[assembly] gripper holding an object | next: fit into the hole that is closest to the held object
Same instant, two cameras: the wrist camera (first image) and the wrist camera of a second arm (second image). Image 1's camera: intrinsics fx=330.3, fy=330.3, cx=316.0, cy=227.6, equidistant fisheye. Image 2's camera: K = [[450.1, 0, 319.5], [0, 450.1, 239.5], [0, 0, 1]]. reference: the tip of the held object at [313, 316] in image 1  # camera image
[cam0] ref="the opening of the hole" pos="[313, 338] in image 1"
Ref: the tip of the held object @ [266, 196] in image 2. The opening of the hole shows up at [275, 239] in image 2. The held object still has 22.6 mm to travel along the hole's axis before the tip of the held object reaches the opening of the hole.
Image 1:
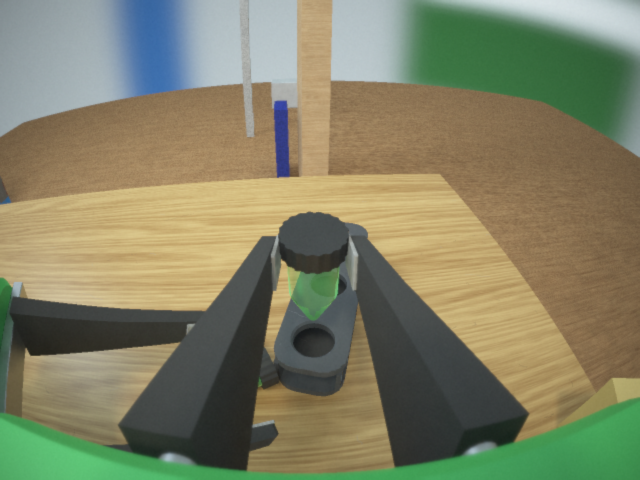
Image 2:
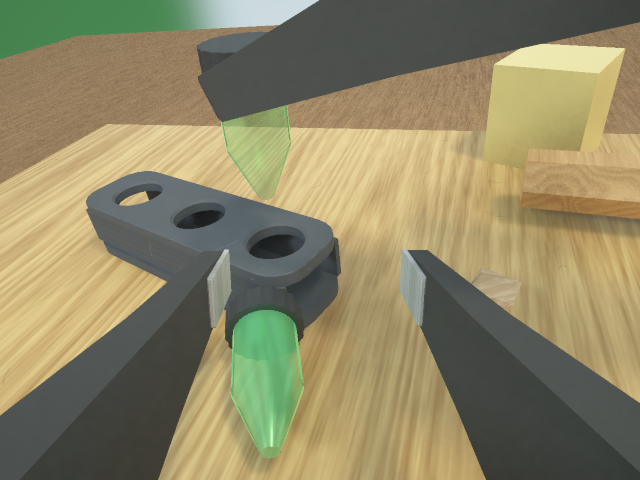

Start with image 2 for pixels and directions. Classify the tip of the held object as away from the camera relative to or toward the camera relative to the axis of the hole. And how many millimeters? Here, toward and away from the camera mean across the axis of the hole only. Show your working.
Image 2: tip at [266, 196], hole at [275, 239]
Image 1: tip at [313, 316], hole at [313, 338]
Let g be the gap along the axis, d the offset away from image 2's camera, and s the offset to the right in image 2
s ≈ -0.2 mm
In image 2 it looks 18.5 mm out along the axis: 0.83 g + 0.55 d = 18.5
In image 1 it looks -0.5 mm across the axis (right is positive): 0.83 d + 0.56 s = -0.5
Solving: g = 22.6 mm, d = -0.5 mm
Answer: 0.5 mm toward

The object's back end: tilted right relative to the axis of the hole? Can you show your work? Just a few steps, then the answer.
Tip at [266, 196]
50 mm back along its center line: [248, 74]
If it were straight, that would be at [243, 74]
The difference has a component of 4.2 px right
At about 2.82 px/mm, that's 4.2 / 2.82 = 1.5 mm
Its back end leans asin(1.5 / 50) = 2° that way, so its tip points left
Answer: Yes
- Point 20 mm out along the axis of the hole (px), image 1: [314, 318]
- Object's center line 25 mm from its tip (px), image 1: [313, 286]
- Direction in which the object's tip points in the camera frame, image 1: [-0.01, 0.79, 0.61]
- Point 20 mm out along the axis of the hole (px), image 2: [268, 200]
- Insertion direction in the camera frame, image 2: [0.10, 0.82, 0.57]
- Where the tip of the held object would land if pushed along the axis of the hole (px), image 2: [275, 240]
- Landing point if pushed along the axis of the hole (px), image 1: [313, 338]
